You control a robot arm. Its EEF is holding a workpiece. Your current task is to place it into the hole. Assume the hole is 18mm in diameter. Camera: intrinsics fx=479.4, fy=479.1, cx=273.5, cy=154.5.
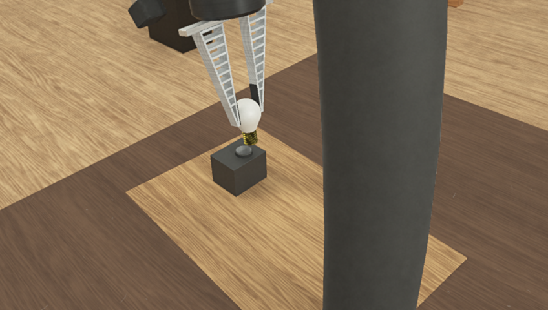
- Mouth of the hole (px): (243, 149)
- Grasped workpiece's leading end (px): (251, 142)
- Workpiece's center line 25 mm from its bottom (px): (247, 123)
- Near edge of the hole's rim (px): (243, 154)
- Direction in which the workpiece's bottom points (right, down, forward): [0.13, 0.87, 0.48]
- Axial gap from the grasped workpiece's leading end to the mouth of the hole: 16.2 mm
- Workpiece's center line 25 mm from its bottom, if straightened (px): (250, 124)
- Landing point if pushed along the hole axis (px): (251, 153)
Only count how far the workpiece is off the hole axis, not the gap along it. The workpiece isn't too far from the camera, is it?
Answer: No, it isn't.
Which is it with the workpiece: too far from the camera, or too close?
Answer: Too close to the camera, 8.3 mm.
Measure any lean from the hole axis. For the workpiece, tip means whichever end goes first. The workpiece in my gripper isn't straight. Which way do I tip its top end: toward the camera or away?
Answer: Toward the camera.
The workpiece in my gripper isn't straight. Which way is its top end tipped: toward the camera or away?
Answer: Away from the camera.
